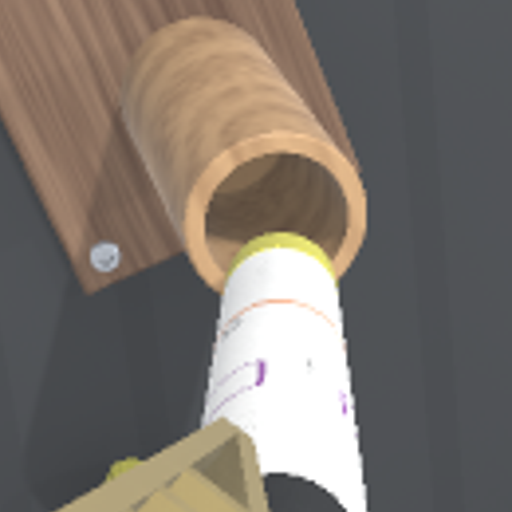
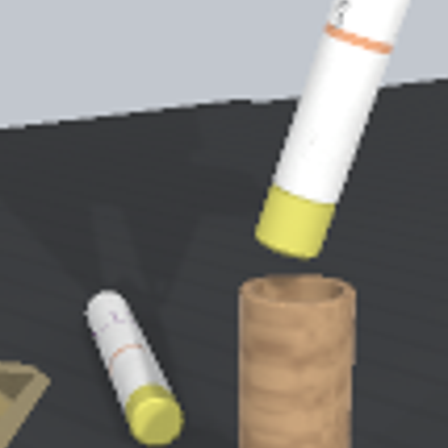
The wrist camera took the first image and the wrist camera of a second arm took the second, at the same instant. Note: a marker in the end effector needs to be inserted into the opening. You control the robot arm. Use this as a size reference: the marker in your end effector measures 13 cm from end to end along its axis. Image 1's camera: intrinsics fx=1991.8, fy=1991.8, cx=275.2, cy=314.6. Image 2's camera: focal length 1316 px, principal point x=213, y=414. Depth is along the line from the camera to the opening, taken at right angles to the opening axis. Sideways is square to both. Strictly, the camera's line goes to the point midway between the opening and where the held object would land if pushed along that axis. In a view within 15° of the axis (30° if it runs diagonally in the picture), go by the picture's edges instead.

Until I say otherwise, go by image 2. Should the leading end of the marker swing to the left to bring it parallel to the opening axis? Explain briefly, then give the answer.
Leading end at x=285, y=247
30 mm back along its center line: x=331, y=114
If it were straight, that would be at x=288, y=106
The difference has a component of 43.3 px to the right
At about 4.84 px/mm, that's 43.3 / 4.84 = 8.9 mm
Its tail end leans asin(8.9 / 30) = 17° that way, so its leading end points to the left
Answer: No
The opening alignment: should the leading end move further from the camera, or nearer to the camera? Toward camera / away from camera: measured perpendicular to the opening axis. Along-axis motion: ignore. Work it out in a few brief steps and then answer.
Image 2: leading end at x=285, y=247, opening at x=297, y=289
Image 1: leading end at x=280, y=286, opening at x=276, y=222
Let g be the gap along the axis, d the offset away from image 2's camera, and s the offset to the right in image 2
s ≈ -2.9 mm
In image 2 it looks 9.0 mm out along the axis: 0.96 g + 0.27 d = 9.0
In image 1 it looks -3.8 mm across the axis (right is positive): -0.94 d - 0.33 s = -3.8
Solving: g = 8.0 mm, d = 5.1 mm
Answer: Nearer
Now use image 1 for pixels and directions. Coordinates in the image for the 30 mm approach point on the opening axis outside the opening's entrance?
x=330, y=311
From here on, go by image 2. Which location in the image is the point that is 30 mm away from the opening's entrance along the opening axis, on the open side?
x=301, y=149
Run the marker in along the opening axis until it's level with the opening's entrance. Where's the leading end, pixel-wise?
x=284, y=282
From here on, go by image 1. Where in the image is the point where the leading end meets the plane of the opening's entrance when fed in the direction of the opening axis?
x=268, y=263
